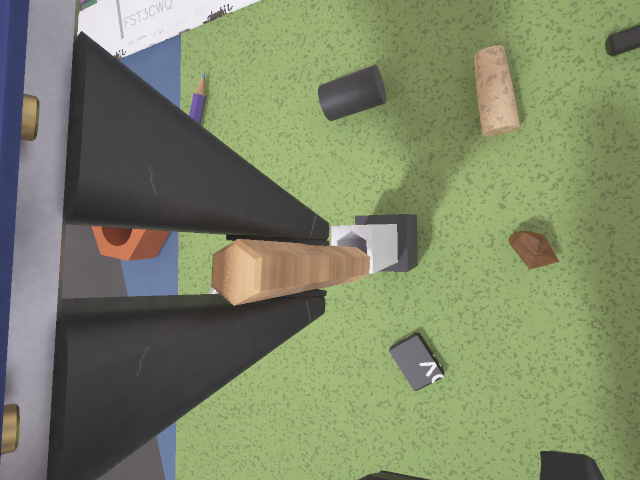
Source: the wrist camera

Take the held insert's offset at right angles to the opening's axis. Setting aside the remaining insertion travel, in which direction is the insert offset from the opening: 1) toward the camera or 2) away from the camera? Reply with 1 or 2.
1
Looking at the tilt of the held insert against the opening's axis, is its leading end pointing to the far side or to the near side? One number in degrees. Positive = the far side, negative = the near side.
2.2
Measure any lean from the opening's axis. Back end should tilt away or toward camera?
away
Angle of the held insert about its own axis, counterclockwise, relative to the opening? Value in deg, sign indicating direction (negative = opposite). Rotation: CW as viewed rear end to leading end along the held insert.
-2.9
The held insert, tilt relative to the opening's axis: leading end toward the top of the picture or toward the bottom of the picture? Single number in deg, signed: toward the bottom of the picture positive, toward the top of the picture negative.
4.4
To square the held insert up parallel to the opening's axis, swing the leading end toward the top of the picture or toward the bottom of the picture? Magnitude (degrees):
4.4 degrees up
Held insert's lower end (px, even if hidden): (356, 264)
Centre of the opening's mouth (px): (351, 249)
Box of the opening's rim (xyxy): [336, 232, 366, 266]
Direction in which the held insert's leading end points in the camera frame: [0.37, 0.03, 0.93]
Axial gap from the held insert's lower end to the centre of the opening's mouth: 0.0120 m
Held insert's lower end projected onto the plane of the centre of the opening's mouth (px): (367, 260)
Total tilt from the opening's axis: 4.9 degrees
